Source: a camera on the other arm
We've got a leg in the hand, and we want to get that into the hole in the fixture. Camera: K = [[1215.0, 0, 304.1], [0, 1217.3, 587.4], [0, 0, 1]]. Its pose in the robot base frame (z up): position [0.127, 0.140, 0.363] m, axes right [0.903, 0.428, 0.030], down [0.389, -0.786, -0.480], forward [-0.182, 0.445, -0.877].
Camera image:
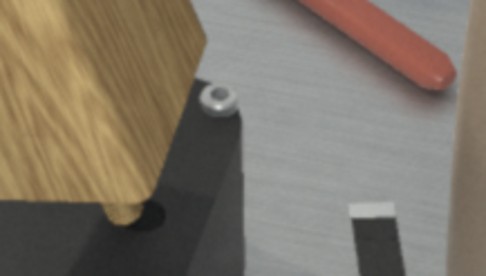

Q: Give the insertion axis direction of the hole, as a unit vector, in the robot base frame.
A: [0.00, 0.00, -1.00]
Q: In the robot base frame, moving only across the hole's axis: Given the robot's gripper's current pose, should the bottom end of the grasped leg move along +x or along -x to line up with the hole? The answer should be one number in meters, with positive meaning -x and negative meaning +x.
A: -0.0025
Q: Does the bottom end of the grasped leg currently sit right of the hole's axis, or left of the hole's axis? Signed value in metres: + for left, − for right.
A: 0.0028
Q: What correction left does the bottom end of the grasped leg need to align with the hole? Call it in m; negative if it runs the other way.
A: -0.0028
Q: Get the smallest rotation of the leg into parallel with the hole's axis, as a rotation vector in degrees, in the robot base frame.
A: [-8, 12, 0]
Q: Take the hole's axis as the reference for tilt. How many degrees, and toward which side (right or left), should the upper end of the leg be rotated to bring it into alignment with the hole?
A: 14° to the right
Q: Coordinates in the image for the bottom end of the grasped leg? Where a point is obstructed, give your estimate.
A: (125,211)
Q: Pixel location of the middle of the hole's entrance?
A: (143,215)
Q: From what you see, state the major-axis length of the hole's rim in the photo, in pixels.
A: 46
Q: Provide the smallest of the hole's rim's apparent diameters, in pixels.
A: 33
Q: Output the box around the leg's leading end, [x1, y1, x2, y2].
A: [108, 198, 142, 225]
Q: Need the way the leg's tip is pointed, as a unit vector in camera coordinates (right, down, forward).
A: [0.22, 0.44, 0.87]
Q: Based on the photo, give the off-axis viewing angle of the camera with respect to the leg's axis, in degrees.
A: 48
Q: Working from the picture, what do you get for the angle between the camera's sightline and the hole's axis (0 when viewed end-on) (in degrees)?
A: 46
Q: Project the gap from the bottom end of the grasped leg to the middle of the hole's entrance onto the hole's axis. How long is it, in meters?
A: 0.0009 m
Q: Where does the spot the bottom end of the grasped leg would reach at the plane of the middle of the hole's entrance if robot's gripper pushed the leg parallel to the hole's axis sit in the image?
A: (126,215)
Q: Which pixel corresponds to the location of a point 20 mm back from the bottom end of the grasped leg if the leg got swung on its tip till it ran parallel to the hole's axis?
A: (112,110)
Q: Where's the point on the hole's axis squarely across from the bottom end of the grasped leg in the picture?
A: (142,211)
